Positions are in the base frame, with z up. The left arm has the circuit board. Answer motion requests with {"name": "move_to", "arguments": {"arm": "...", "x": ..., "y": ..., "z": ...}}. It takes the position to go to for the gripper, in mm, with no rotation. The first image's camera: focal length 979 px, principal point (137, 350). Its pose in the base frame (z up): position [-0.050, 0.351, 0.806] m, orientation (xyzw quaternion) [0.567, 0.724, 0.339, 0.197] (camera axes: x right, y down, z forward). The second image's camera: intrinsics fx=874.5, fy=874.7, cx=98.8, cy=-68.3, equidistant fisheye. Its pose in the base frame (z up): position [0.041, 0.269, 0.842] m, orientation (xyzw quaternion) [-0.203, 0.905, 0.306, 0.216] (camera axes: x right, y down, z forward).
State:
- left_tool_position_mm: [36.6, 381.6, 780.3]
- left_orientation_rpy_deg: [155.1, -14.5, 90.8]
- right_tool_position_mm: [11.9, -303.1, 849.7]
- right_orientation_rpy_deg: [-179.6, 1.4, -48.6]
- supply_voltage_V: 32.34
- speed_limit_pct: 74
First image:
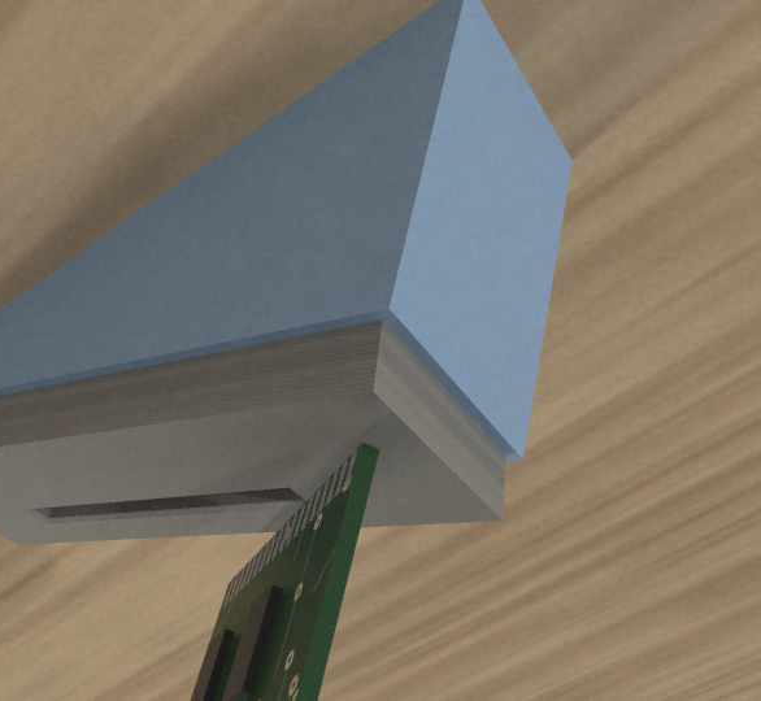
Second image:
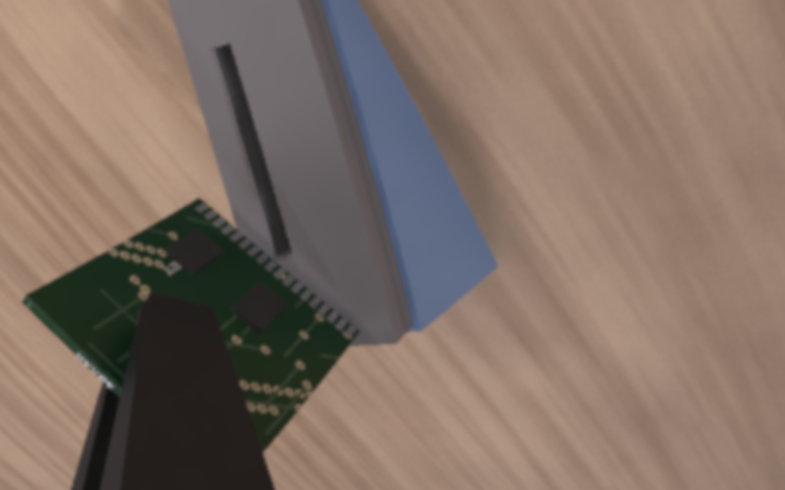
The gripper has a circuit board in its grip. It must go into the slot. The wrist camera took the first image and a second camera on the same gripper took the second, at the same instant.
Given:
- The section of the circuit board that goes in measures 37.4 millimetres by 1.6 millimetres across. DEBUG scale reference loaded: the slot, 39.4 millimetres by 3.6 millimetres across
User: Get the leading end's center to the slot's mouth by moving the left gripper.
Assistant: {"name": "move_to", "arguments": {"arm": "left", "x": 51.1, "y": 372.3, "z": 769.0}}
